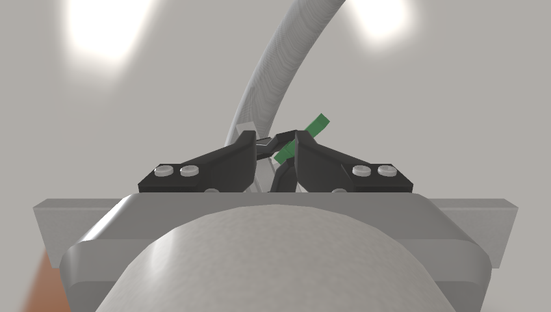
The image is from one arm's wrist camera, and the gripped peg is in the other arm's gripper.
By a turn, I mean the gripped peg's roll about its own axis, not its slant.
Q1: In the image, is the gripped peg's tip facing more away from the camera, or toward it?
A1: toward
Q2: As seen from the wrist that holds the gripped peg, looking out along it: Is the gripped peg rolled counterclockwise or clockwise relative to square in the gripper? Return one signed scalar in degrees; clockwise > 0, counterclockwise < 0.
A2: 29
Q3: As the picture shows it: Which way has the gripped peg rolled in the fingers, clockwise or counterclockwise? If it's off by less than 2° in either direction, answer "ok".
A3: counterclockwise
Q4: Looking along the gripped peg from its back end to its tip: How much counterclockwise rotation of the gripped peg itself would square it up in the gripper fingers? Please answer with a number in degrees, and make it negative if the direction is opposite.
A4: 29
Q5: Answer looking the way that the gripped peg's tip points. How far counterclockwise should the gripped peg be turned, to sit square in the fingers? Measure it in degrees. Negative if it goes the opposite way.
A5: 29
